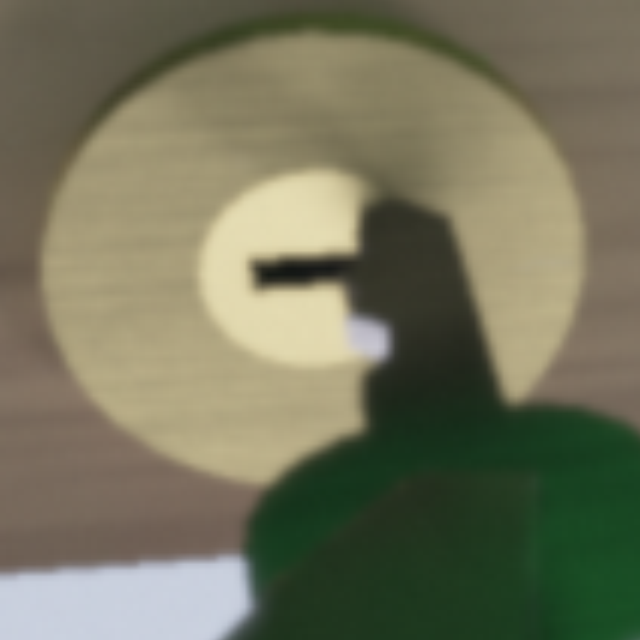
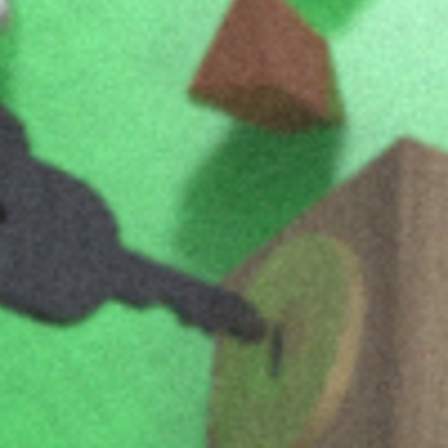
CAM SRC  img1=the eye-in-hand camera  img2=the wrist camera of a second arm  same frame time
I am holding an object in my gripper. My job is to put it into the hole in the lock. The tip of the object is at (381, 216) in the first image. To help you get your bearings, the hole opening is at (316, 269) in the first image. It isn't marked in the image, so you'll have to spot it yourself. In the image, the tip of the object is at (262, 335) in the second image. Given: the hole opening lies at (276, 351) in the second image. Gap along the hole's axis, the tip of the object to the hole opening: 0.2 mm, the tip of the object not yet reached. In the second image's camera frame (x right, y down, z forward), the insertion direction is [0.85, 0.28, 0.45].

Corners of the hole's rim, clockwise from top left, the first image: (248, 256), (382, 247), (383, 283), (250, 292)
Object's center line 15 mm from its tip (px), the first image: (419, 361)
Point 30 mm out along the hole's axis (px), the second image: (67, 277)
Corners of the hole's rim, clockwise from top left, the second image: (273, 328), (283, 320), (280, 375), (269, 382)
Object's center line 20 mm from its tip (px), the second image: (127, 277)
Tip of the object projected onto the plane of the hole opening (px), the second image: (263, 335)
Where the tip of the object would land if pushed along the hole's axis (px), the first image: (381, 214)
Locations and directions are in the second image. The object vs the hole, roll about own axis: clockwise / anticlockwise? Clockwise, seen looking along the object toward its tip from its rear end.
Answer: Anticlockwise
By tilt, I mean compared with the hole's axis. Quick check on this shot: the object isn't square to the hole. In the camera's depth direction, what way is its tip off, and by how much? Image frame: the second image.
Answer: Toward the camera, 3°
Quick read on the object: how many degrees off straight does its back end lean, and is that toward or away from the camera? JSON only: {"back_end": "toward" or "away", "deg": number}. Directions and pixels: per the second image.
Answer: {"back_end": "away", "deg": 3}
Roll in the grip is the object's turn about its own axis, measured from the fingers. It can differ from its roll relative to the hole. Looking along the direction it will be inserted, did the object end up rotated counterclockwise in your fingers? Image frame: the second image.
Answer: Yes
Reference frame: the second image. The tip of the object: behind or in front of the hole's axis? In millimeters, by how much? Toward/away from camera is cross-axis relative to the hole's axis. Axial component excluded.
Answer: Behind, 5 mm
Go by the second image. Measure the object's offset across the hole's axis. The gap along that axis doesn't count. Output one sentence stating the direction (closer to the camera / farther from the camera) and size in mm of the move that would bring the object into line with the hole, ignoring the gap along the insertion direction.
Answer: Move it 5 mm closer to the camera.
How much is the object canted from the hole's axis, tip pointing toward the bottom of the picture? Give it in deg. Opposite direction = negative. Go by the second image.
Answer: 3
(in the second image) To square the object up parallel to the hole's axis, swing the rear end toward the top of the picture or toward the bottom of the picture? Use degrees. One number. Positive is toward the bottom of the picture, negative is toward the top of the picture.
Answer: 3
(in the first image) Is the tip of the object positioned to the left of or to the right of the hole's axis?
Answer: Right
